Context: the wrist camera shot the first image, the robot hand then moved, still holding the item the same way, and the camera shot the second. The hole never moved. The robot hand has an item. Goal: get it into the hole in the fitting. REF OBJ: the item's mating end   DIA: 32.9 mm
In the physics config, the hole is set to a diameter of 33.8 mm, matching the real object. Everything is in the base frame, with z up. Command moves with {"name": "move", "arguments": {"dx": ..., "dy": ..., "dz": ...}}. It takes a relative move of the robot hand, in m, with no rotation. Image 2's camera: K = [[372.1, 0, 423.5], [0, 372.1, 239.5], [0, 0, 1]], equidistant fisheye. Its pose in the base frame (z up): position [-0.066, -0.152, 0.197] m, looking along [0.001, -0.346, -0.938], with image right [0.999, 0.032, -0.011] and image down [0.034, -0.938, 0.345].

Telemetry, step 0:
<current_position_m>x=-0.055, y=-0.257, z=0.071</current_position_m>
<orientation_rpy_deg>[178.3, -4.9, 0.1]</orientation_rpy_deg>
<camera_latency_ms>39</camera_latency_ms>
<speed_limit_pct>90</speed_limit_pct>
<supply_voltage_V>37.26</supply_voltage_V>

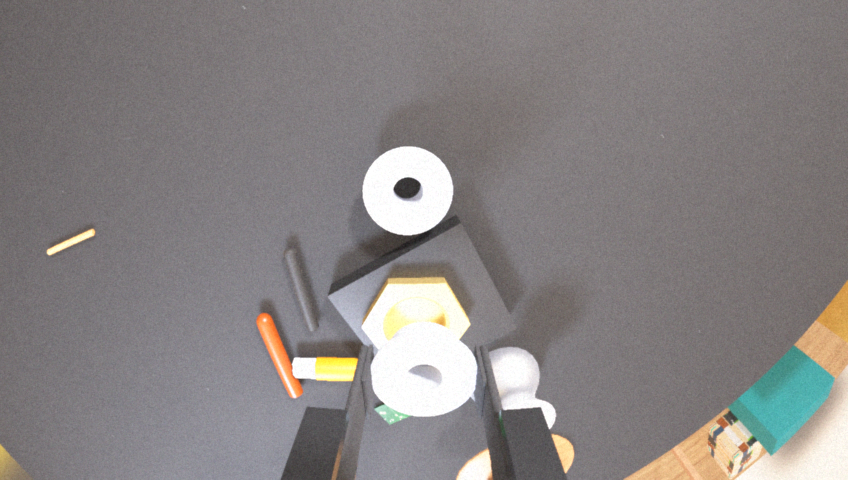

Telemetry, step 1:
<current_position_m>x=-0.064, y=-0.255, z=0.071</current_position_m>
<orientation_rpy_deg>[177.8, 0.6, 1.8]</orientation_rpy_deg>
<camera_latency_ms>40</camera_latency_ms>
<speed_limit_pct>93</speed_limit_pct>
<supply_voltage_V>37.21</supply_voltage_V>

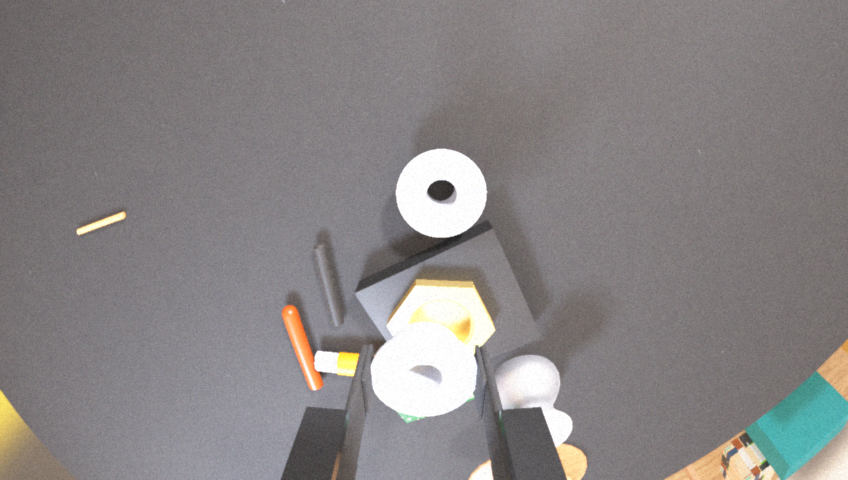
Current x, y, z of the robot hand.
x=-0.064, y=-0.255, z=0.071

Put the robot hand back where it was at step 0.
{"name": "move", "arguments": {"dx": 0.009, "dy": -0.002, "dz": 0.000}}
